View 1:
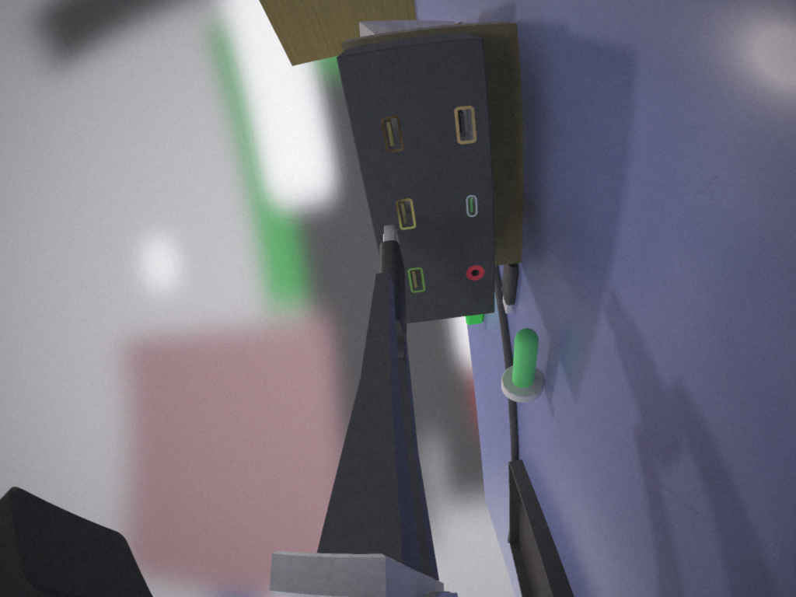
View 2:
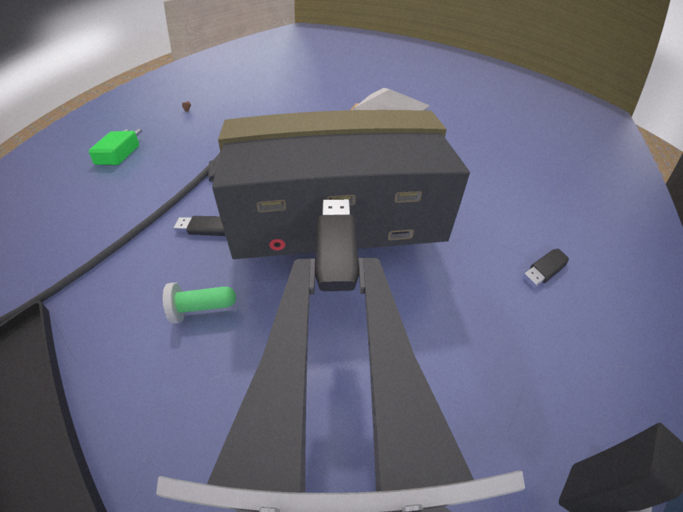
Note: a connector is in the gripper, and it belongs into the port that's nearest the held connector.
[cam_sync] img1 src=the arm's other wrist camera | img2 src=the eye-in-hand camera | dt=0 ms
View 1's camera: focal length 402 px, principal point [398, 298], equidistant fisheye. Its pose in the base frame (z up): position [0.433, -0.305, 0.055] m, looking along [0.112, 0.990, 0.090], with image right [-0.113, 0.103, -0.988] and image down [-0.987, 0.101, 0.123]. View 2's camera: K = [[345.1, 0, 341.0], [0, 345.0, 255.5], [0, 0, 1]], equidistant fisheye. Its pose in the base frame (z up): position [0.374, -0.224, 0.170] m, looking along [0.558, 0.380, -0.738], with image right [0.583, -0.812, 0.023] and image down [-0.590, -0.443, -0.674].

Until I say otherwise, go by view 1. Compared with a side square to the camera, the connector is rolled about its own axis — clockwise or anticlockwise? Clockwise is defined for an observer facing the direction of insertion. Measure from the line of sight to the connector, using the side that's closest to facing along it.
Anticlockwise
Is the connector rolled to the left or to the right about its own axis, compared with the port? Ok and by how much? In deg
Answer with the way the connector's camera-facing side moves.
Left, 1 degree
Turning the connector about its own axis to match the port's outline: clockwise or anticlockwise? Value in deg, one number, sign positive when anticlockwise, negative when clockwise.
-1
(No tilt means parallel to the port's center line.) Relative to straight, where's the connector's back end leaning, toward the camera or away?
It's leaning away from the camera.
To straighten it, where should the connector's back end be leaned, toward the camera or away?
It should be leaned toward the camera.
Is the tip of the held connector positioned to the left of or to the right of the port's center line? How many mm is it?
Left, 5.9 mm
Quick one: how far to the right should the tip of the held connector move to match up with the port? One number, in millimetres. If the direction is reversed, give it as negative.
5.9
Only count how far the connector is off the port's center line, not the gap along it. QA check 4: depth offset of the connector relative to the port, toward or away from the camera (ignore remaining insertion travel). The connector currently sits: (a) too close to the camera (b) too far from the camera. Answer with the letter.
b
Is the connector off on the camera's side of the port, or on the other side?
the other side
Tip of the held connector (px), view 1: [392, 236]
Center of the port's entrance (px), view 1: [406, 214]
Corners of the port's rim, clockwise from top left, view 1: [397, 201], [409, 200], [413, 226], [402, 227]
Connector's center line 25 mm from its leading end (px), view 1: [392, 280]
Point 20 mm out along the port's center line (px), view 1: [407, 239]
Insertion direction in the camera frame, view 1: [-0.01, -0.65, 0.76]
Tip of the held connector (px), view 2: [336, 203]
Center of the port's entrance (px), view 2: [341, 200]
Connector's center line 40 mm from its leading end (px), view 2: [336, 268]
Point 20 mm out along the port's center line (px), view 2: [347, 227]
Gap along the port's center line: 9.7 mm
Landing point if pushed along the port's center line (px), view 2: [333, 190]
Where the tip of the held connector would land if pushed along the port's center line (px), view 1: [392, 224]
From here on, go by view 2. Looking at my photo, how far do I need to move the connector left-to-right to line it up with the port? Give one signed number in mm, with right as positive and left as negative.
+2.8 mm
